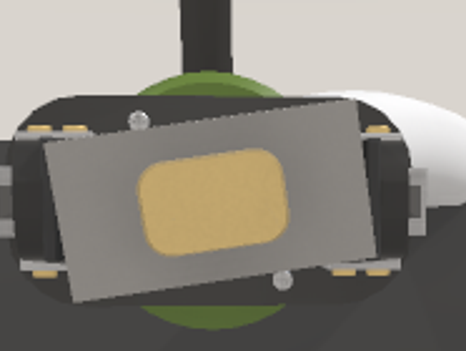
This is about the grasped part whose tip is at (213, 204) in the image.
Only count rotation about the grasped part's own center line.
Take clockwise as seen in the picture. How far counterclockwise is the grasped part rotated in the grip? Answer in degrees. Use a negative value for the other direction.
8
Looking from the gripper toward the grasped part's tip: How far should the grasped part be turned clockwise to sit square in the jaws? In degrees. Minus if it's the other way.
-8
